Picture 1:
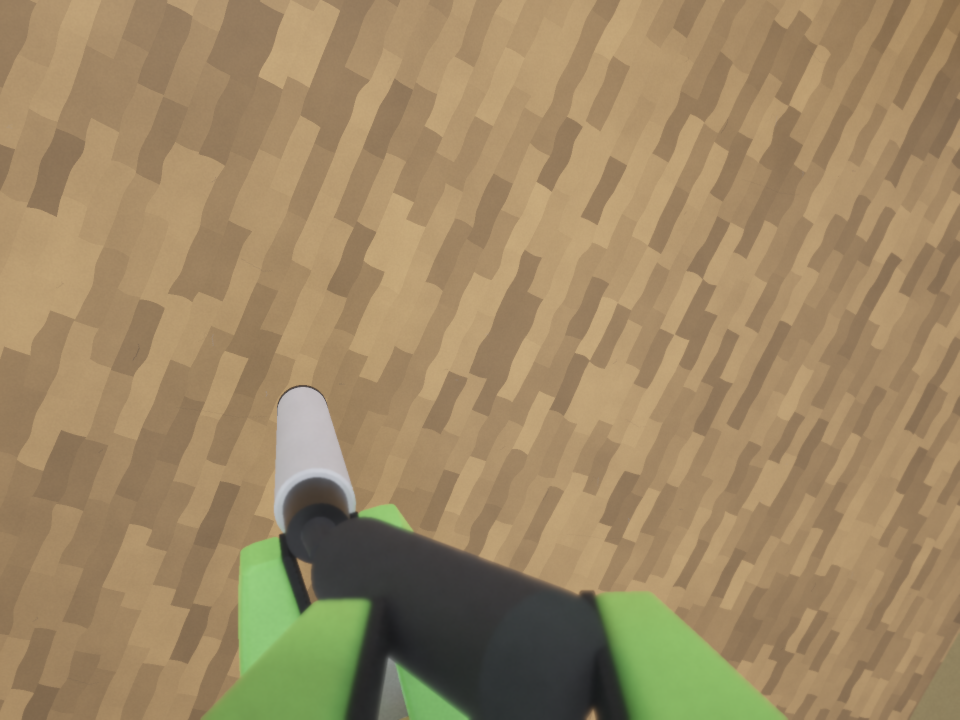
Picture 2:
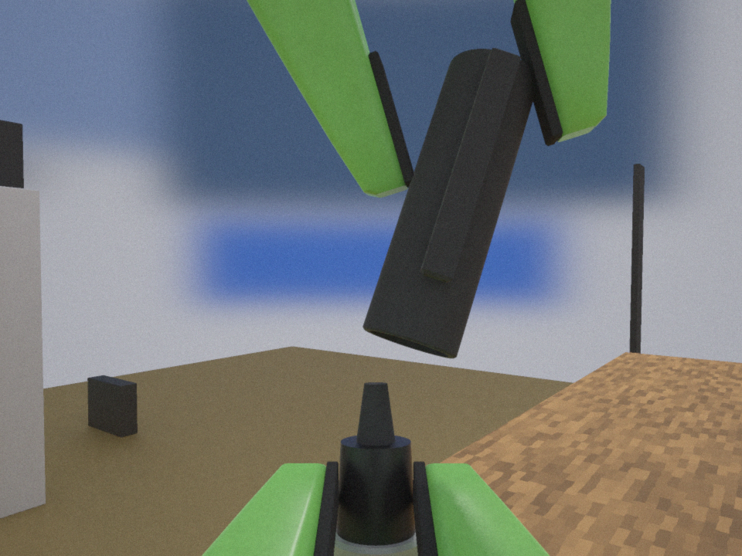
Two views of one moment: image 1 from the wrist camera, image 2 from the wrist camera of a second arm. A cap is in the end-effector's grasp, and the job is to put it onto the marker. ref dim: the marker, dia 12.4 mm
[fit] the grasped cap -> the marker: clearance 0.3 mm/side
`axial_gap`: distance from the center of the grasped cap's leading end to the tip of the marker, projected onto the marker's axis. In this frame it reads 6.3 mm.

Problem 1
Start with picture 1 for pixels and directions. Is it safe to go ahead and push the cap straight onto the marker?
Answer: No. Tilt the cap's rear end 18° to the left and 7° further from the camera, pivoting on its leading end. Shift the cap 5.2 mm to the left and 0.8 mm nearer to the camera. Then push it straight on.
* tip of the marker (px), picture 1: [321, 554]
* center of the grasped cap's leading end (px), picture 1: [359, 566]
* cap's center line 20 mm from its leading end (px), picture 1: [417, 598]
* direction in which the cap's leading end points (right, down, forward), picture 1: [-0.53, 0.03, 0.84]
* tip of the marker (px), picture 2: [375, 383]
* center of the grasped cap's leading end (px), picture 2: [408, 343]
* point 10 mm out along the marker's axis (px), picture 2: [375, 320]
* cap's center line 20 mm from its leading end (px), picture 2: [445, 227]
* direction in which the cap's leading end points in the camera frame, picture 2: [-0.31, 0.94, -0.16]
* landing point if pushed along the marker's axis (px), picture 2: [408, 384]
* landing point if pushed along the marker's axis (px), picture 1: [355, 550]
